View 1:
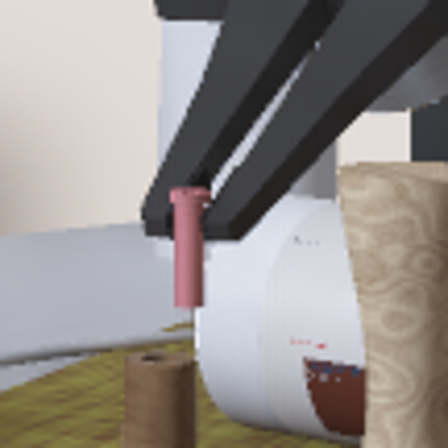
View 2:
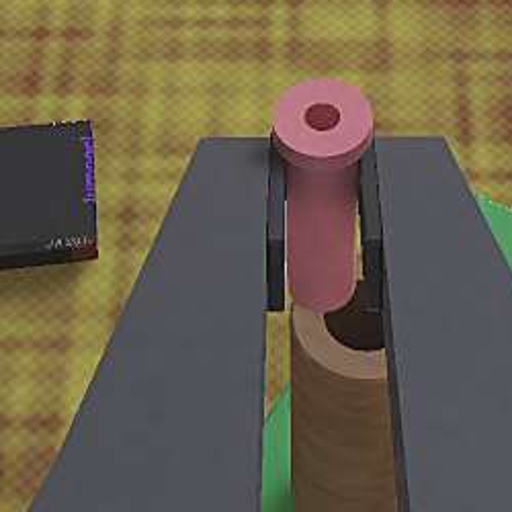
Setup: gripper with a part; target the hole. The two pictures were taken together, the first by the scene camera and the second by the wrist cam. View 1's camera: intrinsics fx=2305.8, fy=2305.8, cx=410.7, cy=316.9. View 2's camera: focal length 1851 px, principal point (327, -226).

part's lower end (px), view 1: (189, 305)
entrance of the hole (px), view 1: (160, 358)
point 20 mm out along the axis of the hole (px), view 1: (161, 265)
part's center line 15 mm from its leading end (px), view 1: (189, 236)
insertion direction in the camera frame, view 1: [-0.03, 0.98, 0.18]
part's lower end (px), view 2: (321, 283)
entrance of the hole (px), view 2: (365, 314)
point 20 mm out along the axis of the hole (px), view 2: (369, 191)
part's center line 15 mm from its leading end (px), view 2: (321, 185)
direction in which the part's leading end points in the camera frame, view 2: [-0.01, 0.78, 0.63]
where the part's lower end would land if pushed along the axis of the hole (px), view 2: (320, 349)
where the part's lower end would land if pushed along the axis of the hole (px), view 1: (188, 356)
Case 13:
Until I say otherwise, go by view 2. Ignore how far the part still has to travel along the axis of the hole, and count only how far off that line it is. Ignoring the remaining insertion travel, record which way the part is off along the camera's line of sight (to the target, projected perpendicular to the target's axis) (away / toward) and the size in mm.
Toward, 4 mm
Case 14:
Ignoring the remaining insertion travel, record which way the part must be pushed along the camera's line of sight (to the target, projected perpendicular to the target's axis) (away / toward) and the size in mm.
Away, 4 mm
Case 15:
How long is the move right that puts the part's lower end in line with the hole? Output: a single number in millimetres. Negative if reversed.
4
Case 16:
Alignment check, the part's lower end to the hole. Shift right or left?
right
